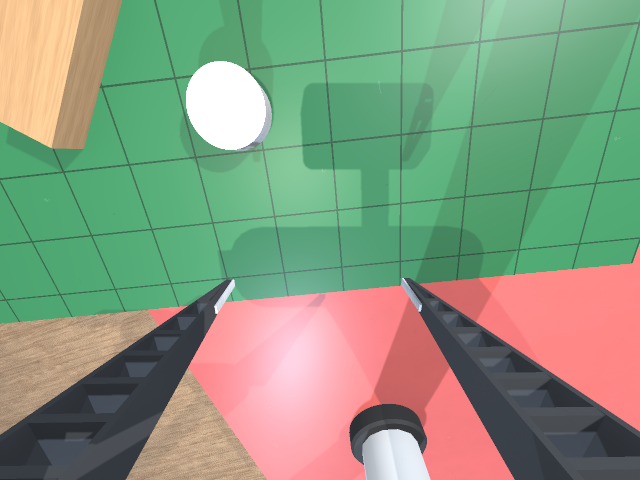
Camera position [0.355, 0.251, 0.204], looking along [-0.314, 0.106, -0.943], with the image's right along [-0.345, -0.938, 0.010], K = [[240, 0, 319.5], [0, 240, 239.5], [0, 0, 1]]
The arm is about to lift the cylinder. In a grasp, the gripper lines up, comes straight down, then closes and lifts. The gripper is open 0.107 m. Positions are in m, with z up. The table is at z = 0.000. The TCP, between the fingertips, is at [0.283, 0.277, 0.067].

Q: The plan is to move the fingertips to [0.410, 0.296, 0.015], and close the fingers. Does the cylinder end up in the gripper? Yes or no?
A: Yes

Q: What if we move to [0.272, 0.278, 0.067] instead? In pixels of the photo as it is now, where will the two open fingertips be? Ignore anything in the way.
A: [242, 297] and [404, 295]

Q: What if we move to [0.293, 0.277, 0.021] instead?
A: [247, 243] and [379, 242]

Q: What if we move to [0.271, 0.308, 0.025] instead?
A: [225, 280] and [353, 278]

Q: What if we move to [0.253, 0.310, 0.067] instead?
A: [213, 333] and [366, 331]
